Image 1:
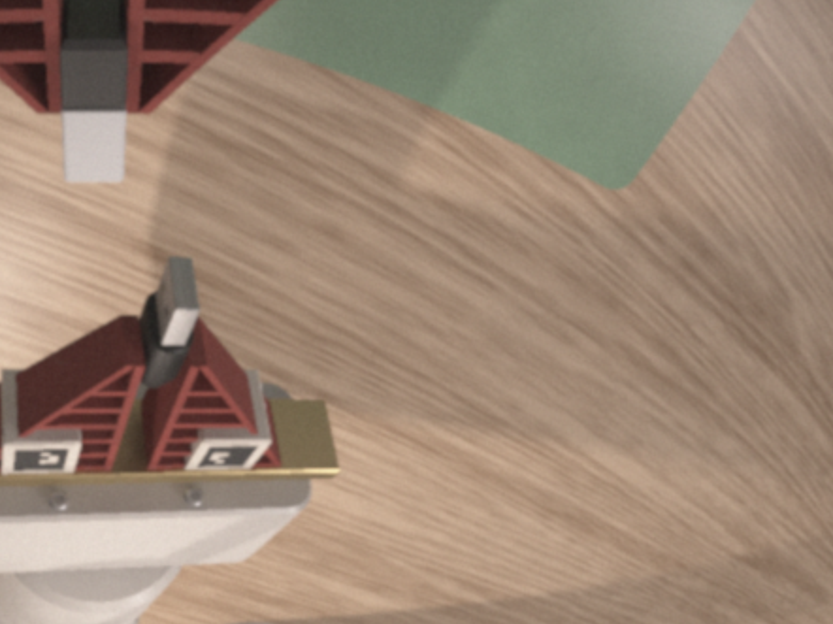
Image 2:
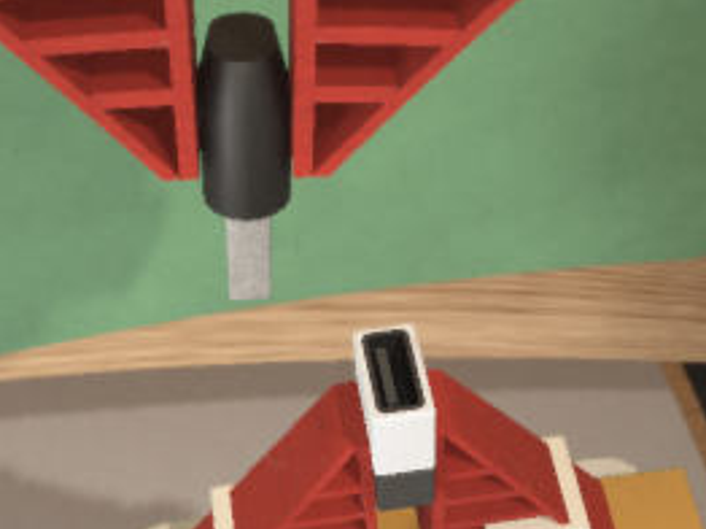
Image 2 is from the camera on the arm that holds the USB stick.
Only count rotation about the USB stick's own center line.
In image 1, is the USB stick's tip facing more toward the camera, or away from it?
toward
